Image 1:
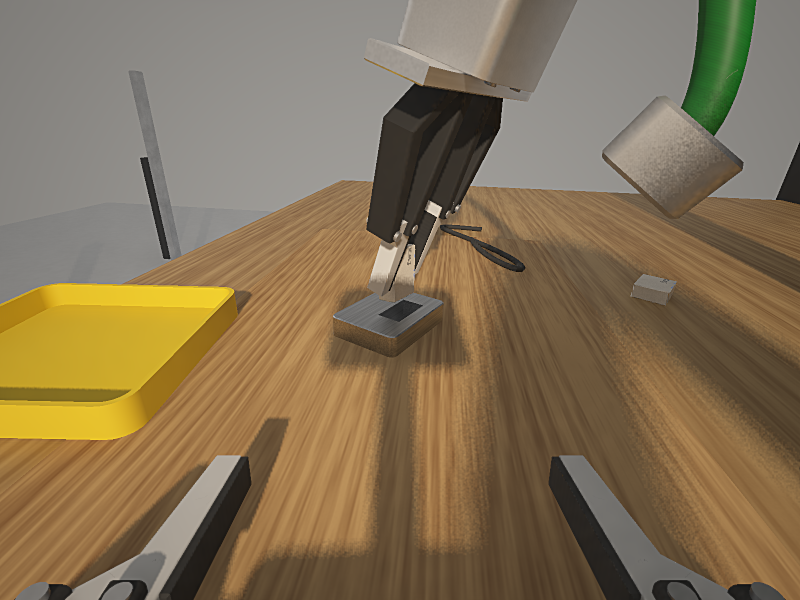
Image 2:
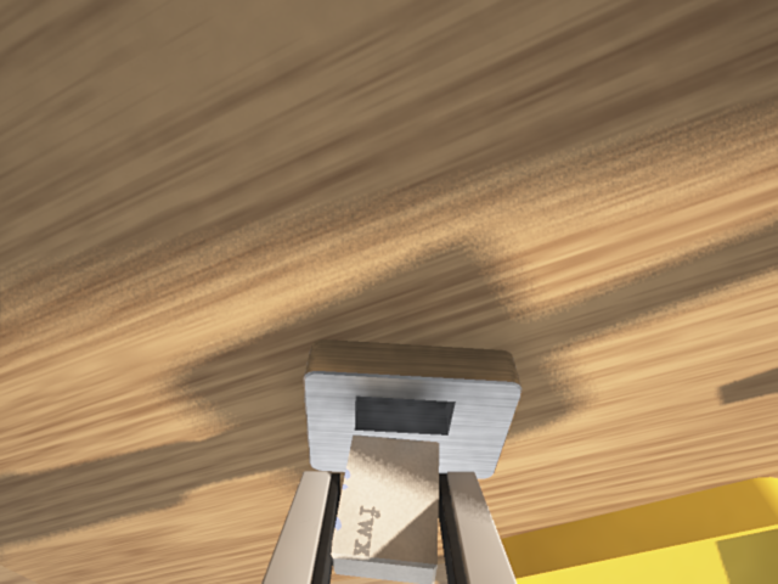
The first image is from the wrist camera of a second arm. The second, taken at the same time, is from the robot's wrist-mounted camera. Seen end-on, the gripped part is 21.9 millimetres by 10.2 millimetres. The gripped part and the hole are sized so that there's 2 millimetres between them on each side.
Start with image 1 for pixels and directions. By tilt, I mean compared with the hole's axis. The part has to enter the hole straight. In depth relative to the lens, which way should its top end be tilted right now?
Toward the lens
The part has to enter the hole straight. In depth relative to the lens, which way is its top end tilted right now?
Away from the lens
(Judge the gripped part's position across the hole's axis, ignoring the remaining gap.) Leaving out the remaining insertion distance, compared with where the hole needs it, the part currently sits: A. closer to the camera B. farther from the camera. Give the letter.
B
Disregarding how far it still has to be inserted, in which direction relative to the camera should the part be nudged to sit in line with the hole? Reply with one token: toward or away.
toward
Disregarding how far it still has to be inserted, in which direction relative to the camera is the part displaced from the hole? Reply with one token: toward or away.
away
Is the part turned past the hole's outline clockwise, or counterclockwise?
counterclockwise
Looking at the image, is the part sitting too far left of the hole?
Yes
